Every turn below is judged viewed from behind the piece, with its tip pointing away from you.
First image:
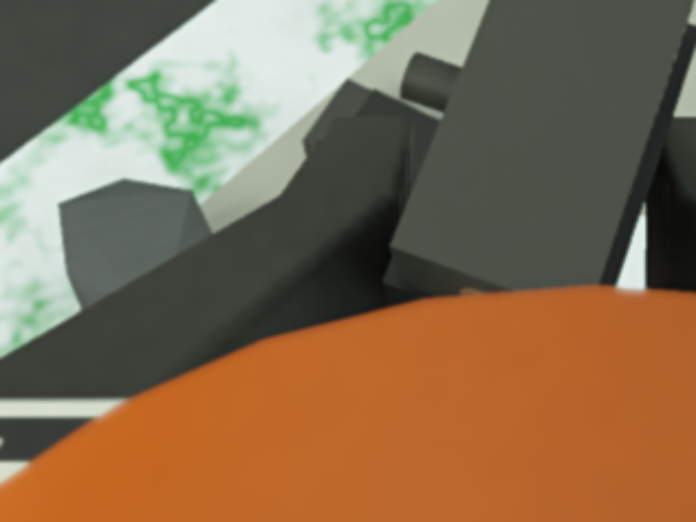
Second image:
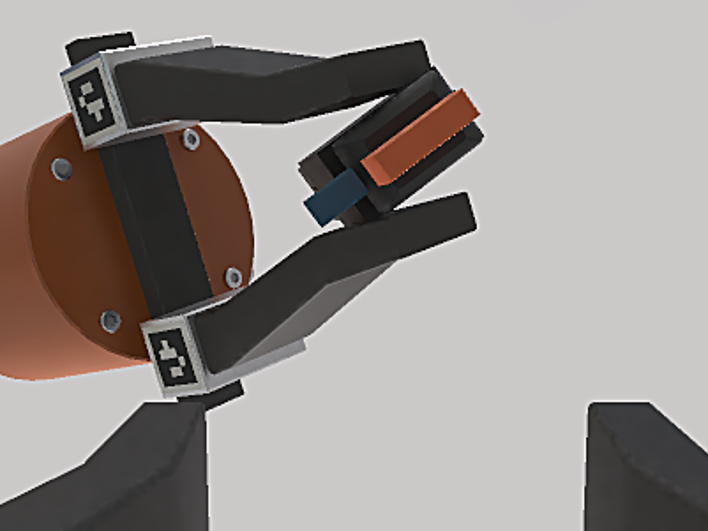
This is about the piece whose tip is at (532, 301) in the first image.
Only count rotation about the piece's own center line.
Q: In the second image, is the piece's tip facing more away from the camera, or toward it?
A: Toward
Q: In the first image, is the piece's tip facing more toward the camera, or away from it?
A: Away
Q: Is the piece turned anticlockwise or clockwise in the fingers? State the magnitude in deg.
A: Clockwise, 20 degrees
